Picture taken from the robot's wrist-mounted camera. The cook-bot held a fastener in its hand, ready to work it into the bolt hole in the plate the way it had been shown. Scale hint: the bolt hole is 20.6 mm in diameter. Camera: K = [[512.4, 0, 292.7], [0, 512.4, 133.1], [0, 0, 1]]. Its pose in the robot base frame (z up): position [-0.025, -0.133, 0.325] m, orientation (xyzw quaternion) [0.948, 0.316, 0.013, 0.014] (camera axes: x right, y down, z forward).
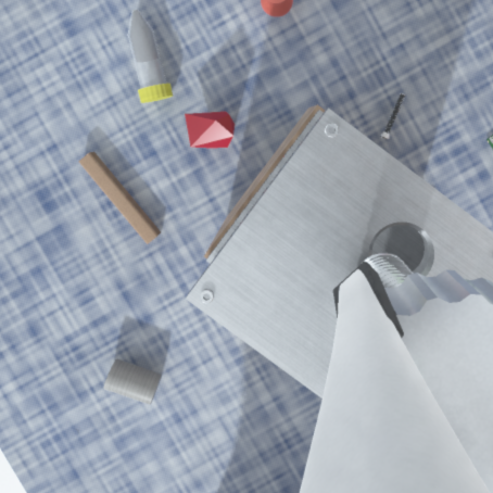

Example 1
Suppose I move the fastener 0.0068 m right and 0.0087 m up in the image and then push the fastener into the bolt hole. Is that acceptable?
Yes. It's already straight, so go ahead.
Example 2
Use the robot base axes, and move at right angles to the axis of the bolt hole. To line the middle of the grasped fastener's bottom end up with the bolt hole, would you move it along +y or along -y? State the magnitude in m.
+y, 0.0110 m
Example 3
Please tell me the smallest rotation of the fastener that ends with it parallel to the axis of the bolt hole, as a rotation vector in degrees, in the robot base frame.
[0, 0, 0]
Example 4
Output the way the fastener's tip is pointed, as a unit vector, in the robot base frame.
[0.00, 0.00, -1.00]
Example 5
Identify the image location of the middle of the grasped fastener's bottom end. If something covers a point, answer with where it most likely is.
(382,279)
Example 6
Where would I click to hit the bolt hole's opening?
(401,254)
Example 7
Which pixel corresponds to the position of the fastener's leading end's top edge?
(382,254)
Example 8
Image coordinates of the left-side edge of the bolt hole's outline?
(372,254)
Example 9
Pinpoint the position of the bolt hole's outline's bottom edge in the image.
(401,283)
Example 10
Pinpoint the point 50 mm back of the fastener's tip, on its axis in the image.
(419,341)
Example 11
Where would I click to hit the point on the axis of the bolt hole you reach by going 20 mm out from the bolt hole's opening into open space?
(415,272)
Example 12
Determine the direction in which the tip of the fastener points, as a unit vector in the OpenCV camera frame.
[-0.02, -0.03, 1.00]
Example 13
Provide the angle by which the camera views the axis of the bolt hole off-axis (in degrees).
19.7°
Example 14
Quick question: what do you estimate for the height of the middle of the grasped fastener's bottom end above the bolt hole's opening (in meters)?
0.0001 m
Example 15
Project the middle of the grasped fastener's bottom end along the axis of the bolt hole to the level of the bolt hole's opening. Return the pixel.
(382,279)
